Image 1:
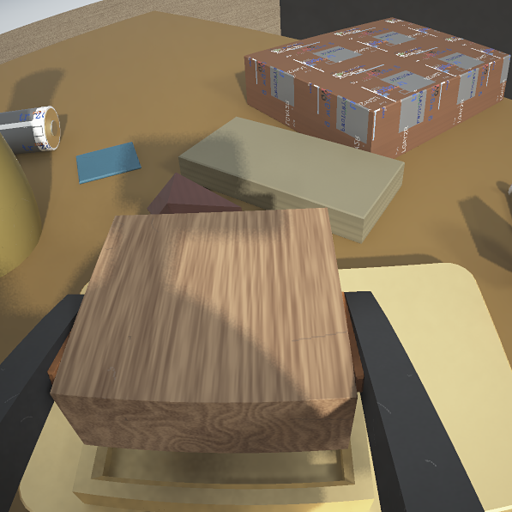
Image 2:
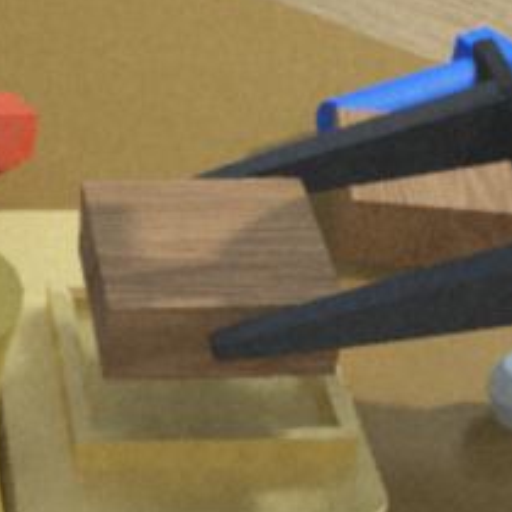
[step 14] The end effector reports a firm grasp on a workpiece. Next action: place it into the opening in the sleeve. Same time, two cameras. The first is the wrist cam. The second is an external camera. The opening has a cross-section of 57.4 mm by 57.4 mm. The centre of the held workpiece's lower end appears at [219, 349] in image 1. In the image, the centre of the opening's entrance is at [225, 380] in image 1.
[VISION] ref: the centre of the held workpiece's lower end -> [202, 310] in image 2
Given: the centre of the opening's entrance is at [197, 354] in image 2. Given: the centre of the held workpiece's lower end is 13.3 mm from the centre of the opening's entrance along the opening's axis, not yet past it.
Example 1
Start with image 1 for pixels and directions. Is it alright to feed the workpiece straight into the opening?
Yes. It's lined up and straight, so push it straight in.
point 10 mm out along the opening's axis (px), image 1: [221, 358]
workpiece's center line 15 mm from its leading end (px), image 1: [211, 308]
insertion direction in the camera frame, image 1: [0.05, 0.83, 0.56]
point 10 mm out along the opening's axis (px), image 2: [201, 322]
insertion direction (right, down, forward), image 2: [-0.11, 0.76, 0.64]
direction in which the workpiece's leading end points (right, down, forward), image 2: [-0.08, 0.76, 0.65]
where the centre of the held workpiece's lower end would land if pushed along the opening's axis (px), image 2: [196, 354]
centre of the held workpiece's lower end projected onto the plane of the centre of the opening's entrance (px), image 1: [225, 379]
